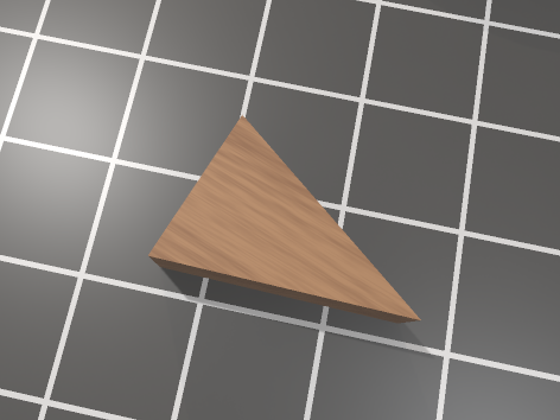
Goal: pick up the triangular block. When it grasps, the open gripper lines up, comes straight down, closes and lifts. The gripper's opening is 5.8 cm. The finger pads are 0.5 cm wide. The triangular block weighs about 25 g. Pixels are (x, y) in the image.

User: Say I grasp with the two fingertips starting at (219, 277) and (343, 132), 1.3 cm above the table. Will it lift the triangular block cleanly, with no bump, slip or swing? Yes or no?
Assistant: No
